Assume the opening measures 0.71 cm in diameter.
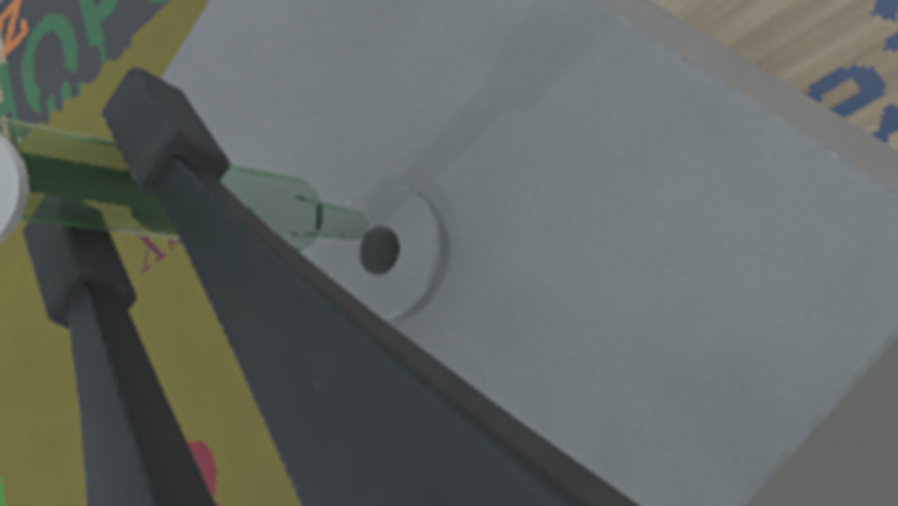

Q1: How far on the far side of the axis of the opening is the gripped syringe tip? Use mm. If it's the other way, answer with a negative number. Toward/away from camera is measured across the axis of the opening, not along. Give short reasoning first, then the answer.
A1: Tip at (354, 225), opening at (379, 250)
Gap along the axis ≈ 2.2 mm
Pushed straight in, it lands at (365, 228)
Its miss has a component of 19.0 px away from the camera
Scale that way ≈ 5.57 px/mm
Offset = 19.0 / 5.57 = 3.4 mm
=> 3.4
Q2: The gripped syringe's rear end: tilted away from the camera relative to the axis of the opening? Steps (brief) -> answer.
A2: If it were straight, the gripped syringe would be seen about 44° from end-on
It's seen about 26° from end-on
Its rear end leans 44 - 26 = 18° toward the camera, so its tip points away from the camera
=> No
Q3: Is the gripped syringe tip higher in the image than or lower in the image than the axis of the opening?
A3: Higher
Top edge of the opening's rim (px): (386, 226)
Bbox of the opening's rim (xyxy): [359, 225, 399, 275]
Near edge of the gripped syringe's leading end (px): (368, 229)
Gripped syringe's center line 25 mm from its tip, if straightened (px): (222, 182)
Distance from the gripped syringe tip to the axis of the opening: 4.1 mm
